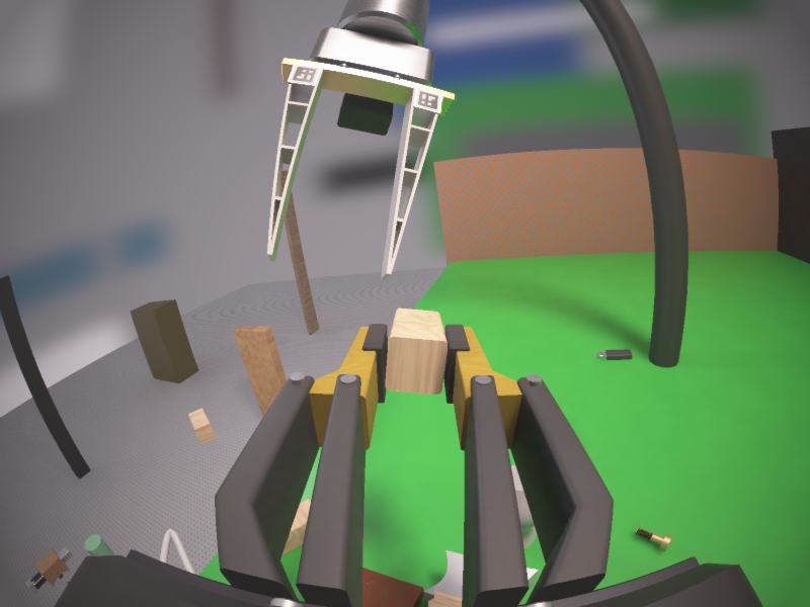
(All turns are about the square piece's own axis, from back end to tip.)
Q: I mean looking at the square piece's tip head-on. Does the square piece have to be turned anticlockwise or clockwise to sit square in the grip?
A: Clockwise
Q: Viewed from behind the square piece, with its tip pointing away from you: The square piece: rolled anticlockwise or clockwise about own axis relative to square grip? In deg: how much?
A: Clockwise, 5 degrees
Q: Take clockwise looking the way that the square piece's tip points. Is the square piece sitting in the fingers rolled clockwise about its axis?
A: Yes
